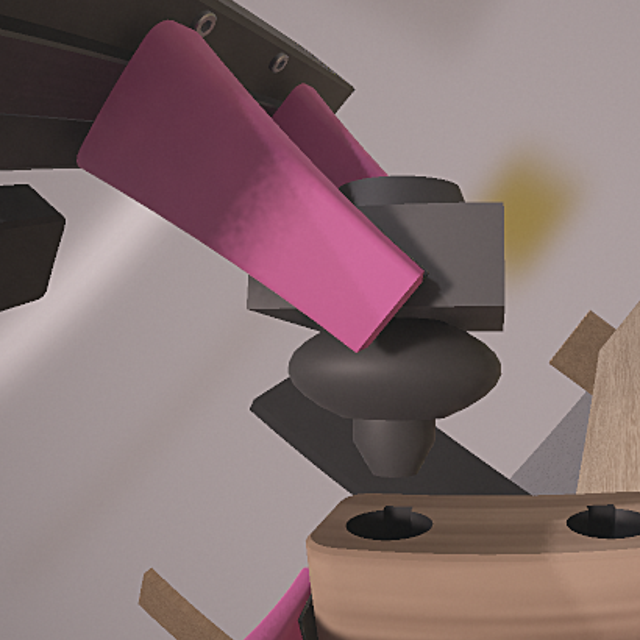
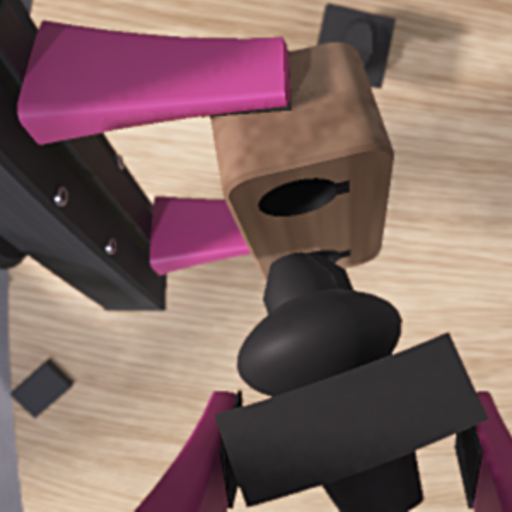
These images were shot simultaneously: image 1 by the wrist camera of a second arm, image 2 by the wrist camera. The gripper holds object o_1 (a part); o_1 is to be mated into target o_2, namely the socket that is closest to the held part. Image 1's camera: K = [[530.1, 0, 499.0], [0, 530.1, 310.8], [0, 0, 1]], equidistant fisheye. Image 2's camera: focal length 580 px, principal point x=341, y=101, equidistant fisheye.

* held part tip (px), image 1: x=394, y=473
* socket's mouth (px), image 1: x=389, y=524
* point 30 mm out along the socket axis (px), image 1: x=383, y=374
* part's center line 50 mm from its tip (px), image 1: x=396, y=208
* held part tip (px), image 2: x=289, y=261
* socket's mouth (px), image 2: x=298, y=198
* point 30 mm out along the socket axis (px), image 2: x=334, y=335
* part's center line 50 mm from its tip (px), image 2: x=379, y=494
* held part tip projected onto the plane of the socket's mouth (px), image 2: x=276, y=209
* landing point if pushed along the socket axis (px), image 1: x=397, y=534
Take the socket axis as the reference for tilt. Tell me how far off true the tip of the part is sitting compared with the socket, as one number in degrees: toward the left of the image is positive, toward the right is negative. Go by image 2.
6°
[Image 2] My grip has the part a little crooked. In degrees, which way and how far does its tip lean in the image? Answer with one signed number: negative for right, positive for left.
6°
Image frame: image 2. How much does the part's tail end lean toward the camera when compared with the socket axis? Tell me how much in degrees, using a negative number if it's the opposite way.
0
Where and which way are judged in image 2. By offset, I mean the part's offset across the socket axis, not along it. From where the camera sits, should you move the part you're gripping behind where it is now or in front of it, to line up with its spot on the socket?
In front
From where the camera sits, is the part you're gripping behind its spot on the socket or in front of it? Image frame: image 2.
Behind
